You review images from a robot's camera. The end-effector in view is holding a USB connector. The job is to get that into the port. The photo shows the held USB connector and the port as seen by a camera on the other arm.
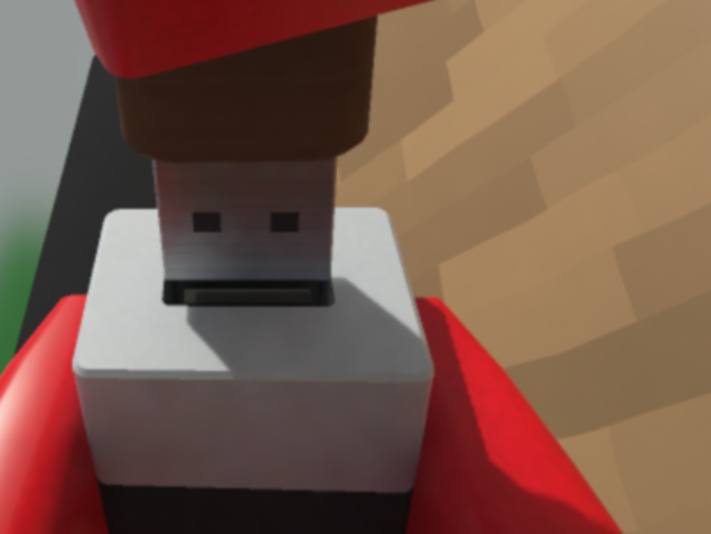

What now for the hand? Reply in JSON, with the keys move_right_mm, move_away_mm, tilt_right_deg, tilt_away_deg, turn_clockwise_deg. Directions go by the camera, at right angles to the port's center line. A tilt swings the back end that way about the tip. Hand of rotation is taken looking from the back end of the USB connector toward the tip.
{"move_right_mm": 0.0, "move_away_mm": 0.1, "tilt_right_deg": 0, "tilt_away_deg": 0, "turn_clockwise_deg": 0}
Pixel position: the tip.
(246, 259)
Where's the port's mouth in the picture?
(246, 279)
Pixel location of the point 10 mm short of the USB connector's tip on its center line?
(243, 151)
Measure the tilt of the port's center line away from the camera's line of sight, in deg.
43.4
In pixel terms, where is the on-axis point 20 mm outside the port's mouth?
(240, 49)
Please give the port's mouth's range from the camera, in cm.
5.7 cm
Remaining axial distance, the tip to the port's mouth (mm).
2.2 mm
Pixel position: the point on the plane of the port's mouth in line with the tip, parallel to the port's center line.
(246, 280)
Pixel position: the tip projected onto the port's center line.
(246, 258)
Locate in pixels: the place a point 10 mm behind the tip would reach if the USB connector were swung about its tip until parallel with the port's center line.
(243, 151)
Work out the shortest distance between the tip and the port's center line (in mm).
0.1
